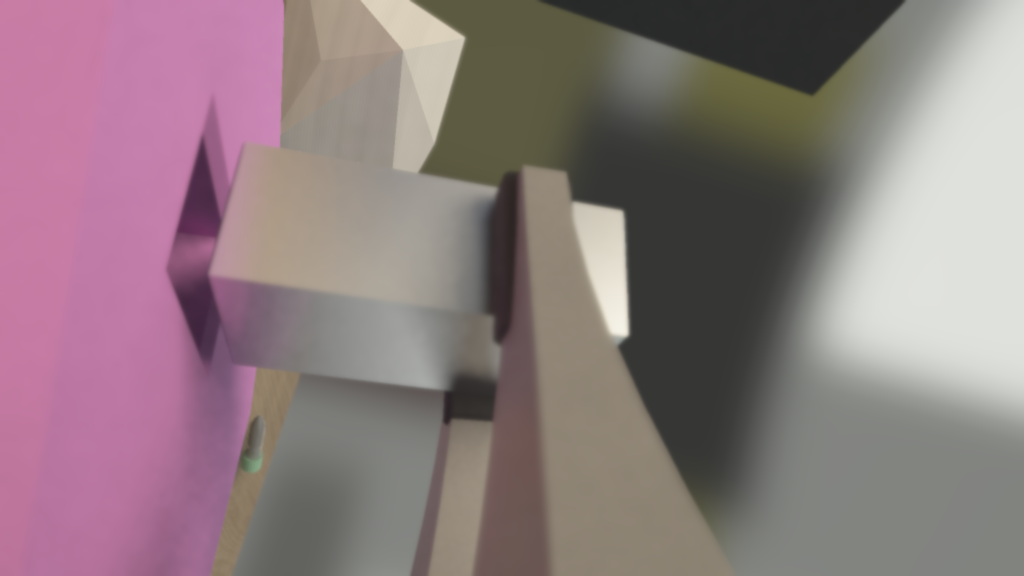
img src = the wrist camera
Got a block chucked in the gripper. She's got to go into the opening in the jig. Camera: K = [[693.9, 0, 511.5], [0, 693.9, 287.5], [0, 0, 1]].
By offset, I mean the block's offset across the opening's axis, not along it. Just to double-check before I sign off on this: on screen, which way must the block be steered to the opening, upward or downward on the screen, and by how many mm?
Upward, 1 mm
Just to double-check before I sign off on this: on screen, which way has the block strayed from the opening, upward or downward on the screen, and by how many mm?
Downward, 1 mm
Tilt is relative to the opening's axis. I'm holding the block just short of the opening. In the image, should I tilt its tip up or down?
Down
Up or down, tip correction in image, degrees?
Down 2°
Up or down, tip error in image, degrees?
Up 2°
